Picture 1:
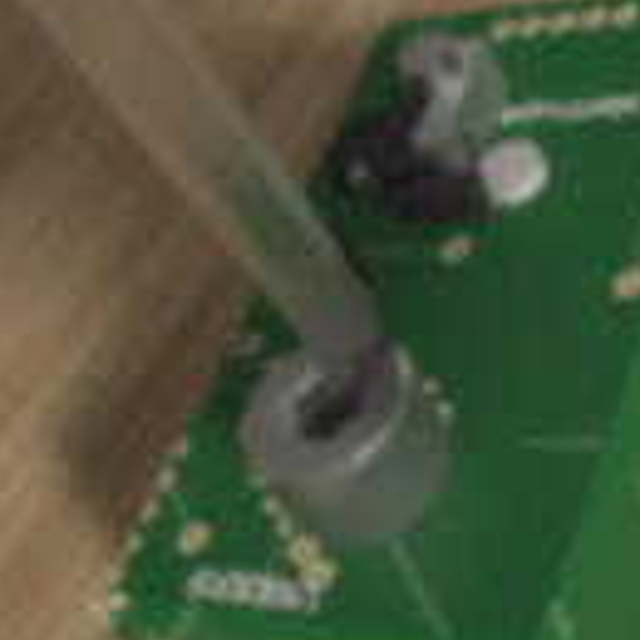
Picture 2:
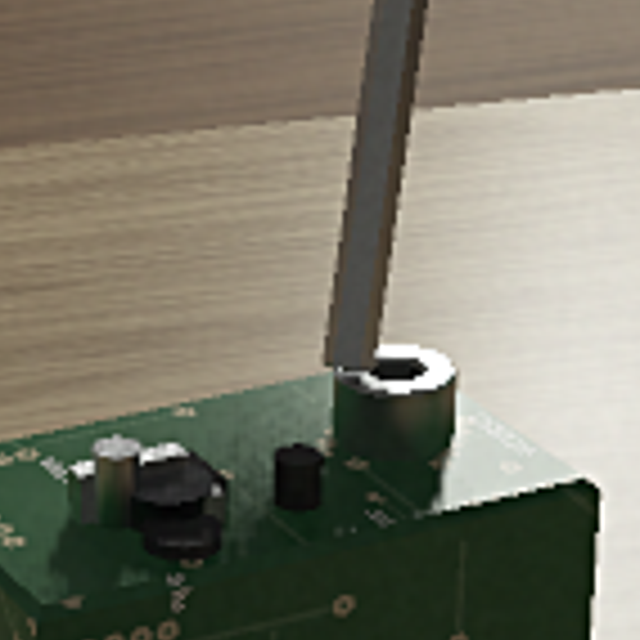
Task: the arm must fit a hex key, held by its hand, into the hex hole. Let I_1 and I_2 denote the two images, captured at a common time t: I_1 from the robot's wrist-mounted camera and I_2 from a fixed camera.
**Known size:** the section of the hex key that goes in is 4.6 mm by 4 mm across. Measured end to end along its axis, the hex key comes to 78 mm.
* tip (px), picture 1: (344, 326)
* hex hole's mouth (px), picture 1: (321, 403)
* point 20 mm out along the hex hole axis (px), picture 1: (143, 151)
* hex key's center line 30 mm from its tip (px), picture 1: (134, 50)
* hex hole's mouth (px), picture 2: (395, 367)
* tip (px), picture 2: (347, 369)
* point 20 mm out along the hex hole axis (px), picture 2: (403, 149)
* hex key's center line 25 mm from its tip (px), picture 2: (389, 79)
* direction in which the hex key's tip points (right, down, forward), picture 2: [-0.13, 0.98, 0.12]
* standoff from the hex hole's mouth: 0.8 mm
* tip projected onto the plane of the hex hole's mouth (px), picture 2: (347, 378)
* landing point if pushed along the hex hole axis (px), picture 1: (350, 335)
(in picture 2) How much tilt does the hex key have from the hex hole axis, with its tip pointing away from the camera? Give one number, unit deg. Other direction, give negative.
-20
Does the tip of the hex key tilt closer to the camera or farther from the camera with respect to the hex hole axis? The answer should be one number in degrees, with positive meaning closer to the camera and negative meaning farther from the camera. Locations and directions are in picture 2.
20
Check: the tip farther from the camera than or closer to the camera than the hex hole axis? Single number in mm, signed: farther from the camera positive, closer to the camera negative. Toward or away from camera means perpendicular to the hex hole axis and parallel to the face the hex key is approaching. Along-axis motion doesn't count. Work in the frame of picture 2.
-2.6
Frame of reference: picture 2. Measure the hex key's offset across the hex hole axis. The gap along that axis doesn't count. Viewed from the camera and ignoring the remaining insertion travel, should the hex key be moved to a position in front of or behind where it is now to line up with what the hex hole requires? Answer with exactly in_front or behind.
behind
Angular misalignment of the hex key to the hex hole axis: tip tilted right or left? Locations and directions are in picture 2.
left
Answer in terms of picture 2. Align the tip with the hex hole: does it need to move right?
yes
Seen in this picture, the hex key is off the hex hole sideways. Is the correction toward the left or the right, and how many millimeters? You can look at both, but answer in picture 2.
Toward the right, 4.1 mm
